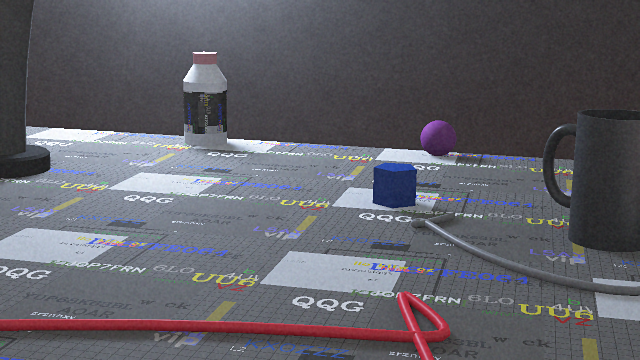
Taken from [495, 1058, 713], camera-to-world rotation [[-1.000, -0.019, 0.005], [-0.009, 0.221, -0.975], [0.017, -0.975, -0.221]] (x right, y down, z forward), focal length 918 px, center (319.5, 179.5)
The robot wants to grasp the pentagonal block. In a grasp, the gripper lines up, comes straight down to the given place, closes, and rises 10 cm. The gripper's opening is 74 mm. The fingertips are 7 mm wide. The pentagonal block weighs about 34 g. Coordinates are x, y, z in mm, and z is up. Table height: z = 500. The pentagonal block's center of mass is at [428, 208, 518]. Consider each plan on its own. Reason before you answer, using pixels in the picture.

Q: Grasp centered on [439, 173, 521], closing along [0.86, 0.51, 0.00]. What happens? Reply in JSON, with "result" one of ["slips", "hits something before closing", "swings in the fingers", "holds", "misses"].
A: Open fingertips: [350, 177] and [412, 170]
Their height above the table: 21 mm
Way in: clear.
Between the pads: nothing. They close 11 mm to the side of it.
Answer: {"result": "misses"}

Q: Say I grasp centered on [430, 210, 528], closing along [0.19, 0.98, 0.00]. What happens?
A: Open fingertips: [389, 182] and [398, 166]
Their height above the table: 28 mm
Way in: clear.
The fingers overlap it by 7 mm from their tips.
Width at the pads: 38 mm
Once gripped, the pads press on it head-on.
Weight: about 34 g
Center of mass: [395, 185], 2 mm horizontally from the middle of where it's gripped
The pads can hold that.
Answer: It's held firmly, and lifts cleanly.

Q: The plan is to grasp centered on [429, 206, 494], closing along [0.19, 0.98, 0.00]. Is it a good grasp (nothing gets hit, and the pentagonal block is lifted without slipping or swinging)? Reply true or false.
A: Open fingertips: [388, 218] and [398, 199]
Their height above the table: -6 mm
Way in: a finger hits the table at [385, 212].
Answer: false

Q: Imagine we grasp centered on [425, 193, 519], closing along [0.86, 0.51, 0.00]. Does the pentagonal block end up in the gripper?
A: Open fingertips: [365, 184] and [428, 176]
Their height above the table: 19 mm
Way in: clear.
The fingers overlap it by 16 mm from their tips.
Width at the pads: 34 mm
Once gripped, the pads press on it about 20° from head-on.
Weight: about 34 g
Center of mass: [395, 185], 11 mm horizontally from the middle of where it's gripped
The pads can hold that.
Answer: Yes

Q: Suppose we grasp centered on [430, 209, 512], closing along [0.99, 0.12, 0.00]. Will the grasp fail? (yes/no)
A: Open fingertips: [354, 191] and [431, 190]
Their height above the table: 12 mm
Way in: clear.
The fingers overlap it by 23 mm from their tips.
Width at the pads: 38 mm
Once gripped, the pads press on it head-on.
Weight: about 34 g
Center of mass: [395, 185], 3 mm horizontally from the middle of where it's gripped
The pads can hold that.
Answer: no

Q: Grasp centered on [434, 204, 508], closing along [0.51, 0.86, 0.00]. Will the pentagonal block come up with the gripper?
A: Open fingertips: [370, 201] and [405, 186]
Their height above the table: 8 mm
Way in: clear.
The fingers overlap it by 27 mm from their tips.
Width at the pads: 34 mm
Once gripped, the pads press on it about 20° from head-on.
Weight: about 34 g
Center of mass: [395, 185], 7 mm horizontally from the middle of where it's gripped
The pads can hold that.
Answer: Yes.
